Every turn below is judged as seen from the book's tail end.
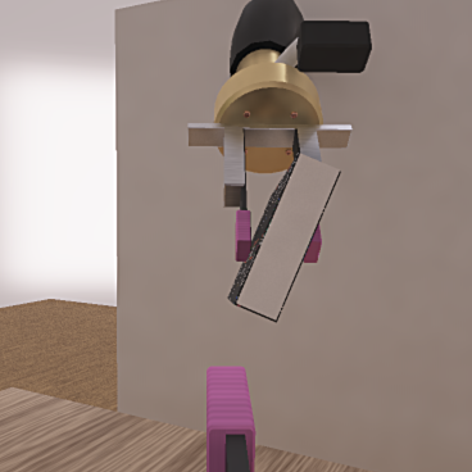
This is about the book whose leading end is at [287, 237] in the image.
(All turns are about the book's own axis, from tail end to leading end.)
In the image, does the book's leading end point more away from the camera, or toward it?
Toward
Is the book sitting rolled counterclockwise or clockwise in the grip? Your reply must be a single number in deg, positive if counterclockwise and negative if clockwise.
22
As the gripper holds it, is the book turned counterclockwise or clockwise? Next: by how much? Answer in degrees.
22 degrees counterclockwise
